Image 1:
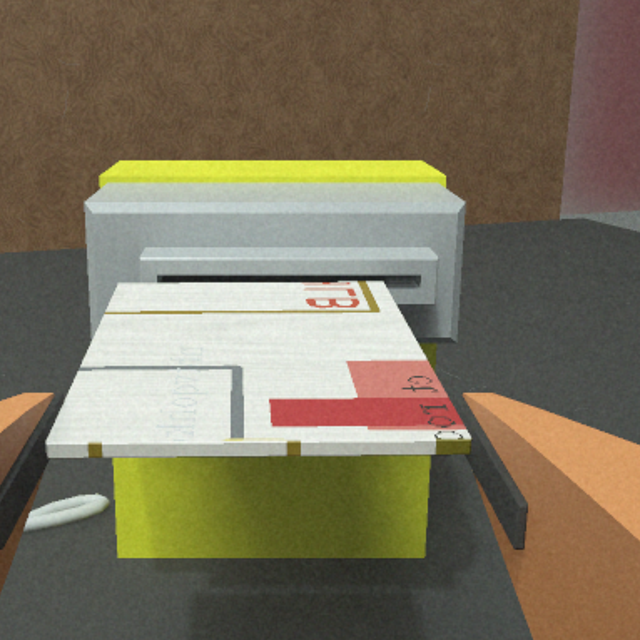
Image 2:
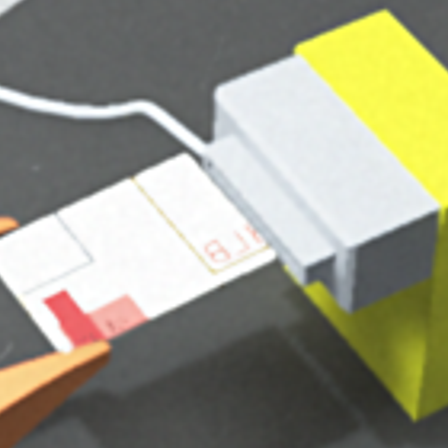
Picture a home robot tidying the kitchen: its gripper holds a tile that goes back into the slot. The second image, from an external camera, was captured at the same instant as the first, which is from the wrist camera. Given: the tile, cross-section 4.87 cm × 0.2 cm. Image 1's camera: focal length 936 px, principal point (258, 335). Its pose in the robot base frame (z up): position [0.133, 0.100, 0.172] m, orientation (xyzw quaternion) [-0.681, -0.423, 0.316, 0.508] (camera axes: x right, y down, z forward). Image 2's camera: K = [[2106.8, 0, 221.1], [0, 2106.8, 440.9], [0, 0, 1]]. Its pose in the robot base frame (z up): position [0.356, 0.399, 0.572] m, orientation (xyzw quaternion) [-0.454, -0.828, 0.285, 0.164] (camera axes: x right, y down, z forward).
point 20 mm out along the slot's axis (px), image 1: (292, 309)
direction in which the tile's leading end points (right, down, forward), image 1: [-0.02, -0.32, 0.95]
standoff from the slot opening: 0.003 m
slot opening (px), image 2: (252, 216)
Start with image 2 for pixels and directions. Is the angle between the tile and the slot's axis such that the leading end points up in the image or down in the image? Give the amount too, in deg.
up, 2°
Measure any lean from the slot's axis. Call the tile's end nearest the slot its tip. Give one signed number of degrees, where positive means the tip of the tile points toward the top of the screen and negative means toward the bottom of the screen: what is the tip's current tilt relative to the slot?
2
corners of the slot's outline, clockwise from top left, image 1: (156, 275), (421, 275), (420, 289), (157, 289)
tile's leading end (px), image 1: (251, 287)
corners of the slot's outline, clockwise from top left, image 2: (208, 161), (298, 266), (297, 273), (208, 168)
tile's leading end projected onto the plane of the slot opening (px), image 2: (239, 202)
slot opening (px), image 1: (288, 282)
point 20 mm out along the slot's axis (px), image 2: (193, 241)
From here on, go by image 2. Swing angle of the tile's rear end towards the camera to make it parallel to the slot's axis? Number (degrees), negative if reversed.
1
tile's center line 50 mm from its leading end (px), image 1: (256, 387)
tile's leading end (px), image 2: (230, 206)
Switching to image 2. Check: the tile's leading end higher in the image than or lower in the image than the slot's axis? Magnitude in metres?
higher, 0.005 m
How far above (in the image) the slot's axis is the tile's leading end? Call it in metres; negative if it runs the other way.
0.005
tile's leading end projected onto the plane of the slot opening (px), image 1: (251, 283)
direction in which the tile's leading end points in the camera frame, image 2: [0.84, -0.44, 0.32]
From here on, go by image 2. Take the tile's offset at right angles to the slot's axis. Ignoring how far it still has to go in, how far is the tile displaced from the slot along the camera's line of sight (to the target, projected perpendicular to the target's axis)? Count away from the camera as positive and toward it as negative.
+5 mm
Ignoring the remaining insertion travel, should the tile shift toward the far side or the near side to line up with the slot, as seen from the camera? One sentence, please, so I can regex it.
It should shift toward the near side.
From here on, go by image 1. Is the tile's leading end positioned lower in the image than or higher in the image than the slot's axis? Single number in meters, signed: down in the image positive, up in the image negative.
0.000
